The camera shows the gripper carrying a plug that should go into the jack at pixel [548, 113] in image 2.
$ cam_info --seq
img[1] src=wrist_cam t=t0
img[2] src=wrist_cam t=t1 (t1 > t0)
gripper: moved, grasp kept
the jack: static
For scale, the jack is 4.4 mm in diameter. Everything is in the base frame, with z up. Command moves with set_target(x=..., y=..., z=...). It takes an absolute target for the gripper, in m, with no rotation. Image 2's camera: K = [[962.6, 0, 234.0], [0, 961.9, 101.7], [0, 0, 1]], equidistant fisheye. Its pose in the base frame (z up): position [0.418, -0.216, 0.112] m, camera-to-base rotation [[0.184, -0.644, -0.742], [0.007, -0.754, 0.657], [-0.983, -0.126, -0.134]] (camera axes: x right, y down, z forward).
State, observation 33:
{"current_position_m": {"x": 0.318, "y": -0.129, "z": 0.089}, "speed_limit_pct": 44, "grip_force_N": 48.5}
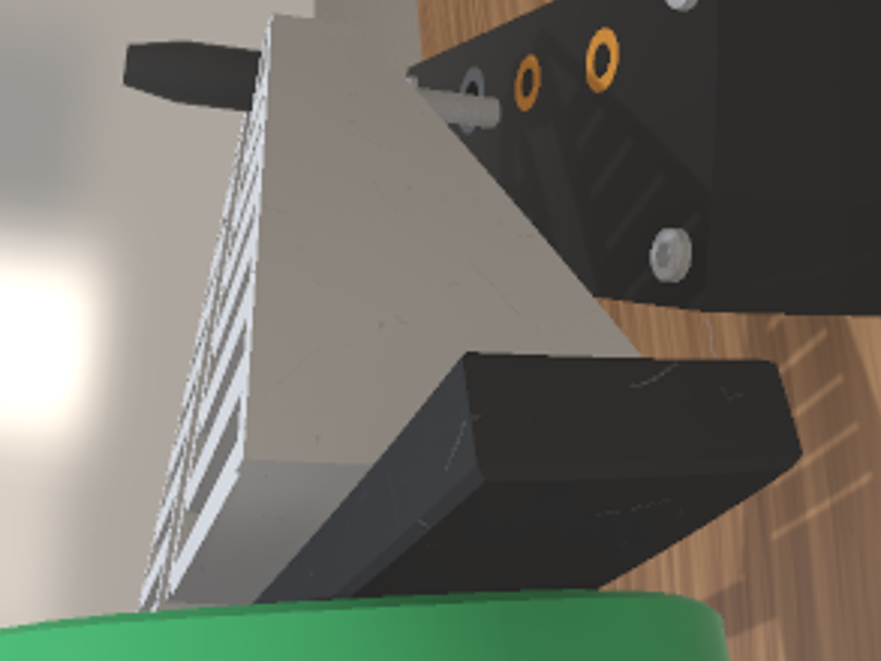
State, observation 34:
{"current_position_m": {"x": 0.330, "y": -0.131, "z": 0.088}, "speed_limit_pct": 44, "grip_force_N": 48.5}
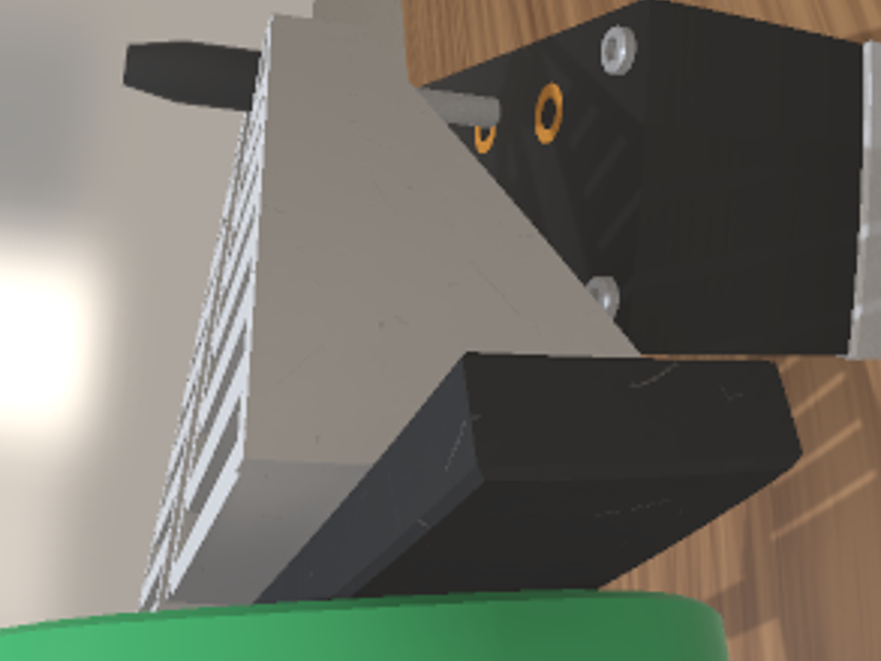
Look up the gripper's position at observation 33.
{"x": 0.318, "y": -0.129, "z": 0.089}
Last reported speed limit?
44%
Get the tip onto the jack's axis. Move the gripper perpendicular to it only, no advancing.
set_target(x=0.332, y=-0.132, z=0.088)
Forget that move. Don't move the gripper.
set_target(x=0.330, y=-0.131, z=0.088)
